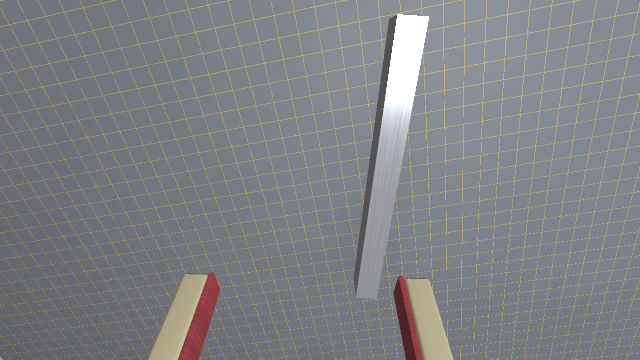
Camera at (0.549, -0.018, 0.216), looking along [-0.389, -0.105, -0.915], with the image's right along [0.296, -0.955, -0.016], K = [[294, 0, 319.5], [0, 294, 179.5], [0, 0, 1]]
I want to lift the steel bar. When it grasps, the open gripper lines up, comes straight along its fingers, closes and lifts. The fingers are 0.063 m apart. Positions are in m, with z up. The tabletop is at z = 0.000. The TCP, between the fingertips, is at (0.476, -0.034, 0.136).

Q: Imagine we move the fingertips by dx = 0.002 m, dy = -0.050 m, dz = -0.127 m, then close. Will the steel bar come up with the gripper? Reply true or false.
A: true

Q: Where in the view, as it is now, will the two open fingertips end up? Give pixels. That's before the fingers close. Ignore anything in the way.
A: (338, 175) and (421, 176)
